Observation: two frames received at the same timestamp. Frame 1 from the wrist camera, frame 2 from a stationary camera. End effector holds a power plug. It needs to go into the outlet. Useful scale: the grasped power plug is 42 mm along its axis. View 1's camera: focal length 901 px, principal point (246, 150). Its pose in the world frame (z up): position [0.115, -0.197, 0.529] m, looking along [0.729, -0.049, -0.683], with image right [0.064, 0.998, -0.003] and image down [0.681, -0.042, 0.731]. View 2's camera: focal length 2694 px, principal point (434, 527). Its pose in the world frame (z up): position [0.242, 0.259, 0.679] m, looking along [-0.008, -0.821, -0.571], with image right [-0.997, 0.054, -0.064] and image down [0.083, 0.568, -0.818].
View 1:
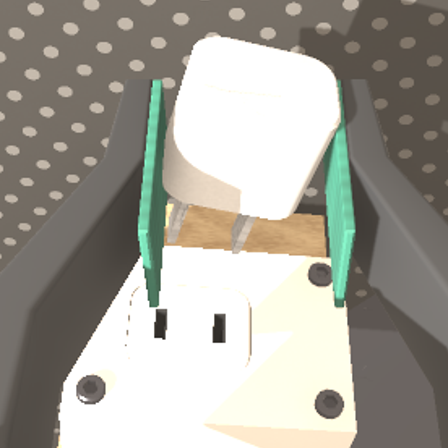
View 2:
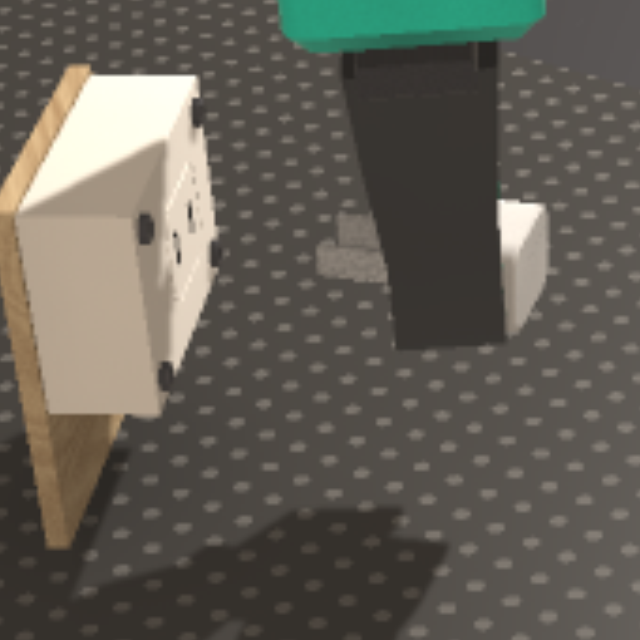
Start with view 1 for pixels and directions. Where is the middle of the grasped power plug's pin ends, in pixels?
(203, 237)
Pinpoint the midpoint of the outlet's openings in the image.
(190, 325)
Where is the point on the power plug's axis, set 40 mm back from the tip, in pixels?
(263, 90)
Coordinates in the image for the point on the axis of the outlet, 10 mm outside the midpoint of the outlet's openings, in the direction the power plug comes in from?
(193, 300)
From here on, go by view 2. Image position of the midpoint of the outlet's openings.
(184, 232)
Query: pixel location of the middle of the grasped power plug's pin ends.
(327, 243)
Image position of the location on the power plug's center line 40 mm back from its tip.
(521, 266)
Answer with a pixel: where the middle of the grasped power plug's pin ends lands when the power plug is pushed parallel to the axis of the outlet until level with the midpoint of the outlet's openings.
(185, 242)
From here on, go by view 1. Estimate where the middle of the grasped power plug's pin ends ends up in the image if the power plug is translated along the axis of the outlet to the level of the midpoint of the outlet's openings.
(191, 317)
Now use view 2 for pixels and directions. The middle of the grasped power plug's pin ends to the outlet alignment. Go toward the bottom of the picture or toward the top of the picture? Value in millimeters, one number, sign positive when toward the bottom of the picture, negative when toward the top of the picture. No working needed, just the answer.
-2.0
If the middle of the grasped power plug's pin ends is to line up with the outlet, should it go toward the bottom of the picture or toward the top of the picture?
up
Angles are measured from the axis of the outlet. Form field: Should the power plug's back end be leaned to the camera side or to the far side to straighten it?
The back end should be leaned 8° to the far side.
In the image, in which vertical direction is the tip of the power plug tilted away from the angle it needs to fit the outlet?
Up
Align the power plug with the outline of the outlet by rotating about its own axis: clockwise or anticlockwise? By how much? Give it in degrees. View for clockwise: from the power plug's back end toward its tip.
0°
